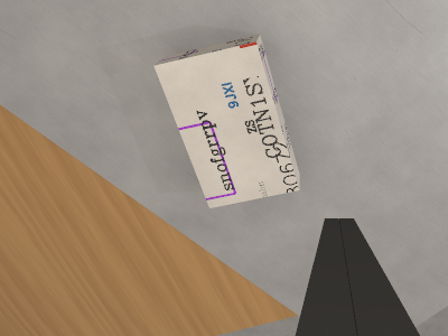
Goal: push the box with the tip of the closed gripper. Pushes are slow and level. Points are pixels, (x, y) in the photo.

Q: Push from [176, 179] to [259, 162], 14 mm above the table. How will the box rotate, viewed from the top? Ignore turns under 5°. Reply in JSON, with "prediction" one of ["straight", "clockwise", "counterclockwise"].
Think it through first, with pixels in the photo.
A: In the photo, it goes mostly right.
The center of mass is at [233, 125].
The push's line passes below the center of mass.
Pushing right, below the center of mass, turns it counterclockwise.
Answer: {"prediction": "counterclockwise"}
